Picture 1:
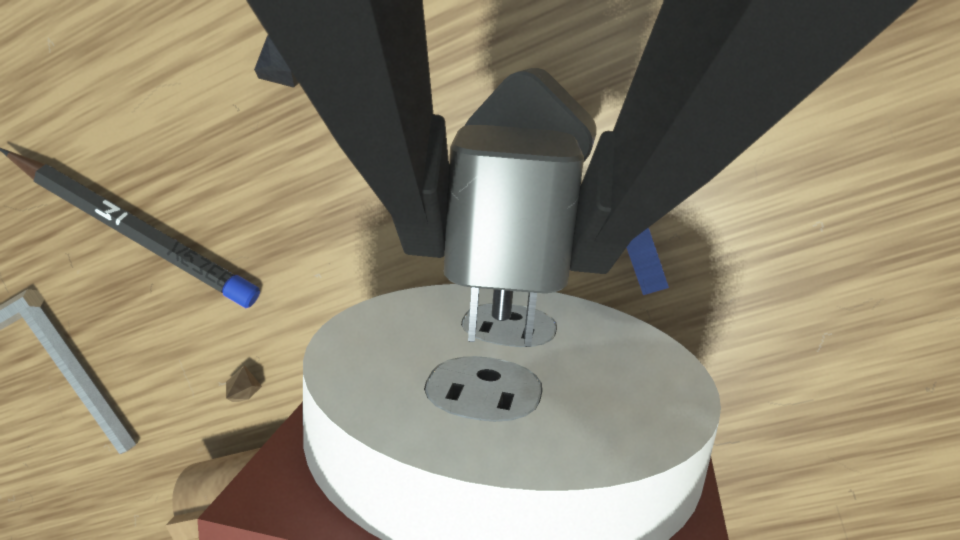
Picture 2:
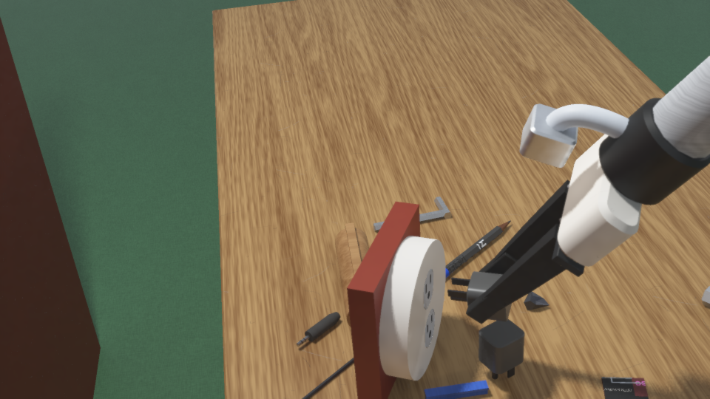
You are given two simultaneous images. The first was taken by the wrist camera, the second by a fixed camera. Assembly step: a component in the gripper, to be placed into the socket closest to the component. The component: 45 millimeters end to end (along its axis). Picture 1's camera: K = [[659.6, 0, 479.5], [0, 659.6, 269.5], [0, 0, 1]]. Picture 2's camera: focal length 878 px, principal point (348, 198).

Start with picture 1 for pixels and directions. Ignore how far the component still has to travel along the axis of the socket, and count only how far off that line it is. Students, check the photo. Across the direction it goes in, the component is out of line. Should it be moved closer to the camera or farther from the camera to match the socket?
Farther

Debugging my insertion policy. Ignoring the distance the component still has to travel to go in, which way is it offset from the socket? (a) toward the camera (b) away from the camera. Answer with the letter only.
a
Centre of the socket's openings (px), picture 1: (484, 386)
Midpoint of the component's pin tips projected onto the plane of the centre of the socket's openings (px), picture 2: (427, 287)
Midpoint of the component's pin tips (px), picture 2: (450, 291)
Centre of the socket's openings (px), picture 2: (428, 289)
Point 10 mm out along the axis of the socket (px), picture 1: (487, 350)
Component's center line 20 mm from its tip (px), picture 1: (507, 249)
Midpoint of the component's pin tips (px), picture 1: (500, 328)

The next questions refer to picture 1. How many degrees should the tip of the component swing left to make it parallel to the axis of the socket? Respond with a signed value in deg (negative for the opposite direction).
1

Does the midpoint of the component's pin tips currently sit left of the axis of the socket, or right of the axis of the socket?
Right

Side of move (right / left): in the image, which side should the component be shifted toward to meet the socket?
Left

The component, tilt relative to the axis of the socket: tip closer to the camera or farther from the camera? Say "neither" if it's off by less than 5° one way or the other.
neither
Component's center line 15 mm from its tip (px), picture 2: (469, 293)
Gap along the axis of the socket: 18.1 mm
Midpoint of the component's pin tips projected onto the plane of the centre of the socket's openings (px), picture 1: (493, 395)

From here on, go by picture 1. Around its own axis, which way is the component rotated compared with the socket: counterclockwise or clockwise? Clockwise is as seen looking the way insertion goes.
Counterclockwise

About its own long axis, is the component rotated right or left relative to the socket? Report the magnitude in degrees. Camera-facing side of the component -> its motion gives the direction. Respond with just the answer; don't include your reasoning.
9° right
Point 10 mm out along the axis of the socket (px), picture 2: (441, 291)
